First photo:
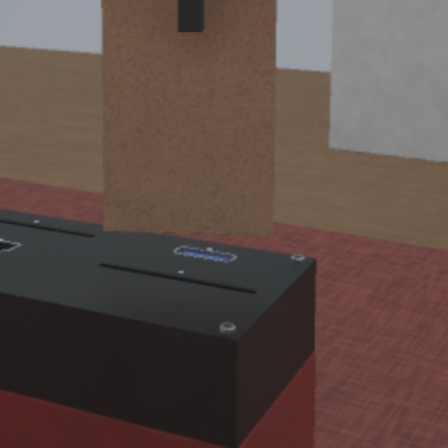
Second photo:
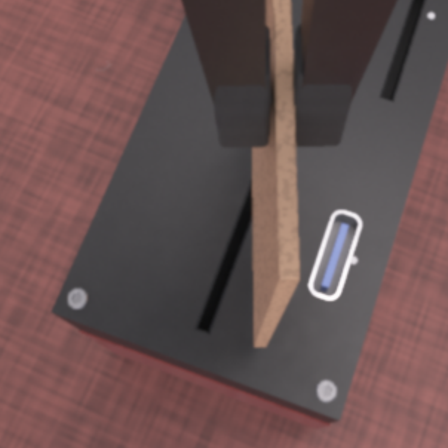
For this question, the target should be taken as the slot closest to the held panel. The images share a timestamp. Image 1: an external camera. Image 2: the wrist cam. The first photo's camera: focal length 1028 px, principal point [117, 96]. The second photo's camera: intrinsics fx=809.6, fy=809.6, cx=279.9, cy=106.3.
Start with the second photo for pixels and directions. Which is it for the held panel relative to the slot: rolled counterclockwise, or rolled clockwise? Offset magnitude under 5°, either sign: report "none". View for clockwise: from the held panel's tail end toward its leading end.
Counterclockwise
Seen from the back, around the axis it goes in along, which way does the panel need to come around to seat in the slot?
Clockwise
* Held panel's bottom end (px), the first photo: [187, 232]
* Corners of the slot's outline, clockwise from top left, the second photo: [275, 121], [285, 125], [208, 332], [196, 328]
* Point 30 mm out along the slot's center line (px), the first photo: [174, 198]
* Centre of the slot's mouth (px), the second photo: [243, 221]
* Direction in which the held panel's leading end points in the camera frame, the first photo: [0.01, 0.99, 0.15]
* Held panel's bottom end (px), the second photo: [258, 223]
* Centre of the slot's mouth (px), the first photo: [175, 277]
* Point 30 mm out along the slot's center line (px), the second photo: [240, 190]
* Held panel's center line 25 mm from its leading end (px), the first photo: [188, 165]
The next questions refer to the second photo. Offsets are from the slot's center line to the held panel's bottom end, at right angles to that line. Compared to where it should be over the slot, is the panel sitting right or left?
right
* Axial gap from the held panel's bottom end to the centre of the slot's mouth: 16 mm
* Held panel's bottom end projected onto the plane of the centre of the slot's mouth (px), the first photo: [188, 273]
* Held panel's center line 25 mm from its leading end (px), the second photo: [263, 196]
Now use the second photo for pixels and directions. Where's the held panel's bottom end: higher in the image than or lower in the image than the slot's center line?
Lower
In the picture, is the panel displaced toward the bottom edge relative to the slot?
Yes
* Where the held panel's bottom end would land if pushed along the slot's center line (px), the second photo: [258, 237]
